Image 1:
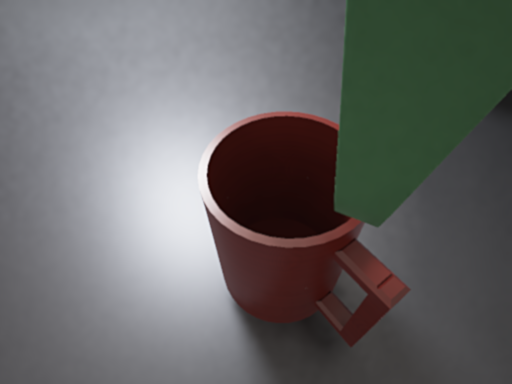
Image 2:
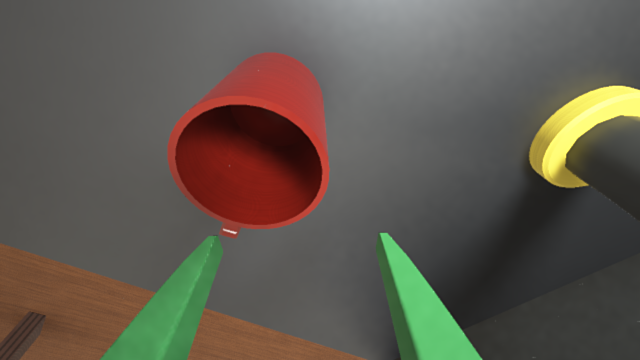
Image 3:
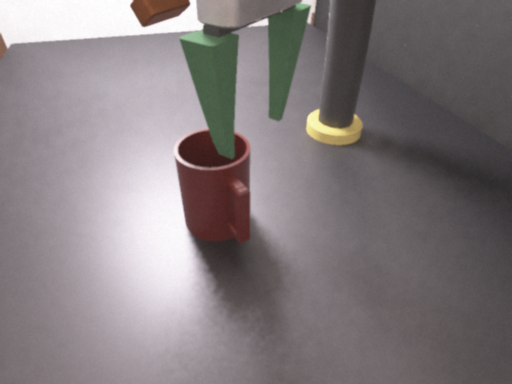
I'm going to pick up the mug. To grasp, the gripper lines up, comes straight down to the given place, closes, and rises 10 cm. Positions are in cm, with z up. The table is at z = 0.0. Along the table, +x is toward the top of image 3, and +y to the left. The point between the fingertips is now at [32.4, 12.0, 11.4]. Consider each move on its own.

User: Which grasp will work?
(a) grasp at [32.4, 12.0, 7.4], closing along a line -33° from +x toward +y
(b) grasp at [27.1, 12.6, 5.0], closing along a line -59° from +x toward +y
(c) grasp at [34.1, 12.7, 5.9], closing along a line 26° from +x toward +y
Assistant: (b)

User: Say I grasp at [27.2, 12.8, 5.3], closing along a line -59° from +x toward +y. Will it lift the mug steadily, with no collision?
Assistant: Yes

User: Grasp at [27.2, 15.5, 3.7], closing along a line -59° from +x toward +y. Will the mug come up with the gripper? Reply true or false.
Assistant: true

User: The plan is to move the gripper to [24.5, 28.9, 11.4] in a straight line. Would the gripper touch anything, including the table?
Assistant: No.

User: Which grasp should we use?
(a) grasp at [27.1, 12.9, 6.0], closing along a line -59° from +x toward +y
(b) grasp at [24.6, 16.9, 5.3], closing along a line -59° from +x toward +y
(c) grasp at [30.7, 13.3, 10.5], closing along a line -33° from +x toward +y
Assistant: (a)

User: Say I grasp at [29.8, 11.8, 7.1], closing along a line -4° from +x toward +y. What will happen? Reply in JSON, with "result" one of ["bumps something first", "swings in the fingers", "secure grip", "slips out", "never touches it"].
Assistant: {"result": "slips out"}

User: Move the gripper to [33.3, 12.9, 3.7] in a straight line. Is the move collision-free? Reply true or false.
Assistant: false

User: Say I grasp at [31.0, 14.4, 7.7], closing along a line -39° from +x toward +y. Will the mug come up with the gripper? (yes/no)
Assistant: yes

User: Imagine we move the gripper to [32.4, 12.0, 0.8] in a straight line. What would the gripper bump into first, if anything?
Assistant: The mug

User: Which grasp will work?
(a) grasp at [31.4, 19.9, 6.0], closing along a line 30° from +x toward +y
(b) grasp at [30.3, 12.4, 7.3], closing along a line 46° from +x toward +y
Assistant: (b)

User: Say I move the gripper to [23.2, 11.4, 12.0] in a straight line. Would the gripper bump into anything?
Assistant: No.
